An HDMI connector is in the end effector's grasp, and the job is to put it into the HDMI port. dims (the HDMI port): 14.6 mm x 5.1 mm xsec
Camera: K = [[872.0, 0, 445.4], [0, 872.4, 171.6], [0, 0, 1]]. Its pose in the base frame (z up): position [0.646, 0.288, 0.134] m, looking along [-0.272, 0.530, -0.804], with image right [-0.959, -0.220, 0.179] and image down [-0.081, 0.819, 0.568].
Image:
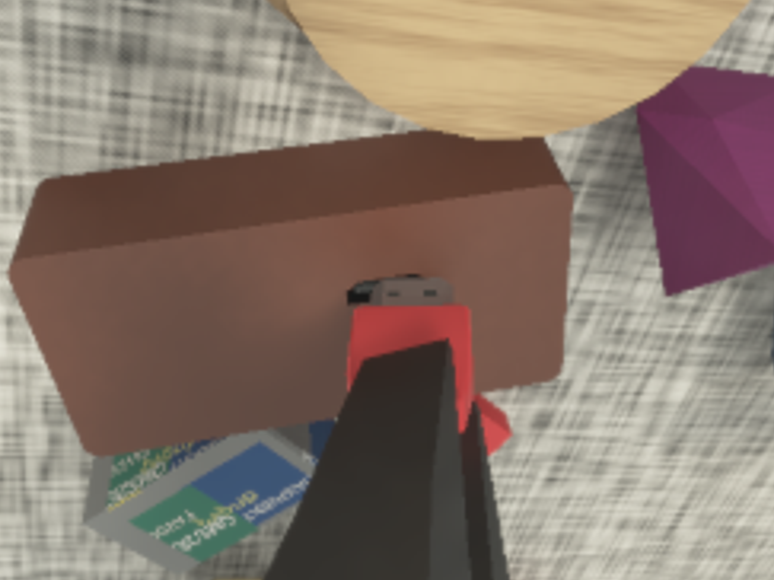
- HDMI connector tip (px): (413, 287)
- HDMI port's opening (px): (388, 288)
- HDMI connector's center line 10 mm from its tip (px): (411, 326)
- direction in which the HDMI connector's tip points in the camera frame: [-0.01, -0.53, 0.85]
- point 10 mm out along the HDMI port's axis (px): (395, 329)
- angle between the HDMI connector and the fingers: 0.9°
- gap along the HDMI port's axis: 1.2 mm
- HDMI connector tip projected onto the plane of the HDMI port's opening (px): (411, 282)
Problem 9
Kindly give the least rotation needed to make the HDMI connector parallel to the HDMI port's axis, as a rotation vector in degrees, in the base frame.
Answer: [-1, -10, 0]
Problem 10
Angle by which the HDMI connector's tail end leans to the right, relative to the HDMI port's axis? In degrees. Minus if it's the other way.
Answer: -9.1
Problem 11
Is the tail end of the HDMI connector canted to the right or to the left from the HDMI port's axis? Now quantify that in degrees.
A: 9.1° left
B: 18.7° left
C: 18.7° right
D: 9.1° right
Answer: A
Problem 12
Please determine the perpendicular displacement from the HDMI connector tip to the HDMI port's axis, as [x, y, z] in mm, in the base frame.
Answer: [4.0, 1.5, 0.0]
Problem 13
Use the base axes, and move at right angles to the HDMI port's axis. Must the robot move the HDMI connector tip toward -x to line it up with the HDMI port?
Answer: no
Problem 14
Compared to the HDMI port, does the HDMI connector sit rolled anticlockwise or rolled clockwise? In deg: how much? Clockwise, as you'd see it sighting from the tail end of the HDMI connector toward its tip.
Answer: 1.6° clockwise
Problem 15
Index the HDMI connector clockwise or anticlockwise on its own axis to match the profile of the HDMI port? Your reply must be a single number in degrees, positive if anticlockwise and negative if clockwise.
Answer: 1.6
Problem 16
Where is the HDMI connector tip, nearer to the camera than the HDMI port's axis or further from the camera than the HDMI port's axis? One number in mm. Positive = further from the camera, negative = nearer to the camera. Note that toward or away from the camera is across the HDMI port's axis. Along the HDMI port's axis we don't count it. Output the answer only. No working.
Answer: -0.1
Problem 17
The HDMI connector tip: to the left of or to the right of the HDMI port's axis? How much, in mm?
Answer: 4.3 mm right
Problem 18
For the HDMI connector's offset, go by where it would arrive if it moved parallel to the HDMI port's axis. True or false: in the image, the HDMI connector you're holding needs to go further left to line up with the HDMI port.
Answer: True
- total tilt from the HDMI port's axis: 10.1°
